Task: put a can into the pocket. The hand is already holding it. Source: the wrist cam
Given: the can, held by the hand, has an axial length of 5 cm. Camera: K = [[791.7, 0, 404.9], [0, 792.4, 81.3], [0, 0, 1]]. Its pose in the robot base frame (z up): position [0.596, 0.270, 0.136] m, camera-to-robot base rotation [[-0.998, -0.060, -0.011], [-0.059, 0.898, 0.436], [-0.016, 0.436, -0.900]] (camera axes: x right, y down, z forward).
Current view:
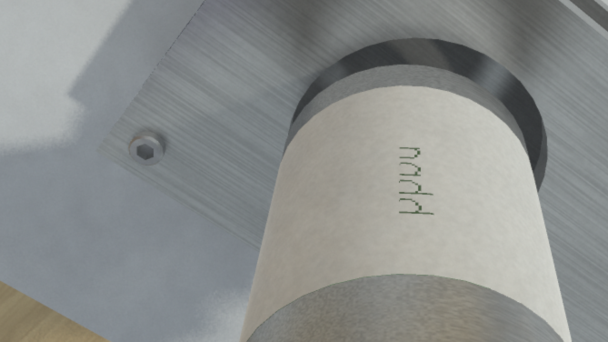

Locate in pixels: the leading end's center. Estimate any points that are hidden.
(405, 163)
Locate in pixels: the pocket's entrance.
(416, 158)
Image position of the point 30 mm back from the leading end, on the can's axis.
(405, 327)
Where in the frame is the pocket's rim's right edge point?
(547, 160)
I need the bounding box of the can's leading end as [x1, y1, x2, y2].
[299, 70, 511, 244]
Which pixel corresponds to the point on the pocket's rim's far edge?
(414, 262)
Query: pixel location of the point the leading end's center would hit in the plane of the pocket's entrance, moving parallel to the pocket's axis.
(405, 158)
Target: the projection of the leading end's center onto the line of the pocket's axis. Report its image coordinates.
(416, 163)
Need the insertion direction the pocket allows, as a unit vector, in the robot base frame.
[0.00, 0.00, -1.00]
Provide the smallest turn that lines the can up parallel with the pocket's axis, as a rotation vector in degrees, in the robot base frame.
[4, 1, 0]
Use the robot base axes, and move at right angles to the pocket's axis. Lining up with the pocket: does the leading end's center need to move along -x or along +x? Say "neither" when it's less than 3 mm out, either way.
neither
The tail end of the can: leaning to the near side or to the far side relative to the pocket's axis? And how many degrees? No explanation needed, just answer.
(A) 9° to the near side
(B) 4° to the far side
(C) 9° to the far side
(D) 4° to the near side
B
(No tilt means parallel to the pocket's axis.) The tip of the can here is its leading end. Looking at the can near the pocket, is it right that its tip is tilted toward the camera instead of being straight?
Yes
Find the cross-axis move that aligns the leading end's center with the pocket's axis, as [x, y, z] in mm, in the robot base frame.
[-1.6, -0.1, 0.0]
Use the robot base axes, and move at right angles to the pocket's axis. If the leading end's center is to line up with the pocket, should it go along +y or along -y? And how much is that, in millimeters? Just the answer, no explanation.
-y, 0.1 mm
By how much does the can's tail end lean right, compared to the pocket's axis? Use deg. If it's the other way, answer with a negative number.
1
